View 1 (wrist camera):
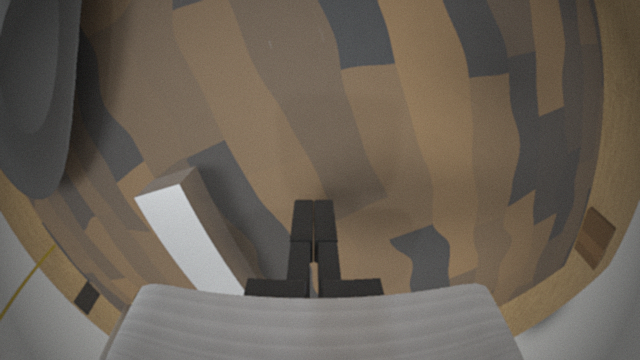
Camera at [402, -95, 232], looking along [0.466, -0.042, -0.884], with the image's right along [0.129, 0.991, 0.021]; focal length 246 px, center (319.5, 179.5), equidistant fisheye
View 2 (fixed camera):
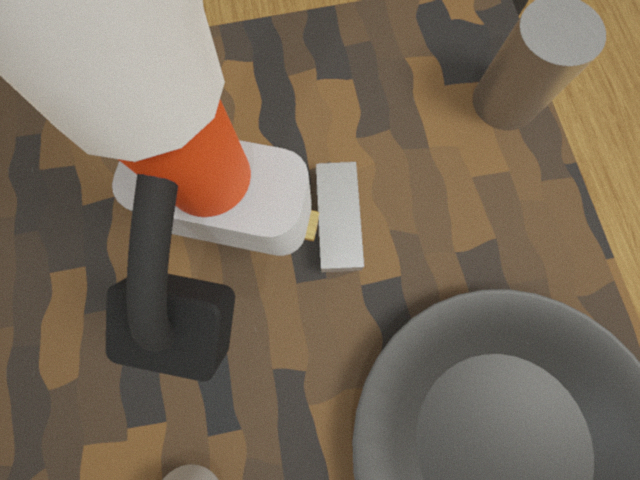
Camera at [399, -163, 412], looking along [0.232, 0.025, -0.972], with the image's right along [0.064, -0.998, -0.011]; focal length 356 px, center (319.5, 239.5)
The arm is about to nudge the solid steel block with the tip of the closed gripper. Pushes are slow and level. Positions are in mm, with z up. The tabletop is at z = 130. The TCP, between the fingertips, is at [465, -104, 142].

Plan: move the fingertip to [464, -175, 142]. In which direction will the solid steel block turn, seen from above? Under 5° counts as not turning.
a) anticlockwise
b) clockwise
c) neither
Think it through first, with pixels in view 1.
The push goes from [313, 211] to [178, 223].
In view 1, it goes mostly left.
The center of mass is at [201, 246]. Projected to the push's height, it's at [199, 250].
The push's line passes above the center of mass.
Pushing left, above the center of mass, turns it counterclockwise.
Answer: a
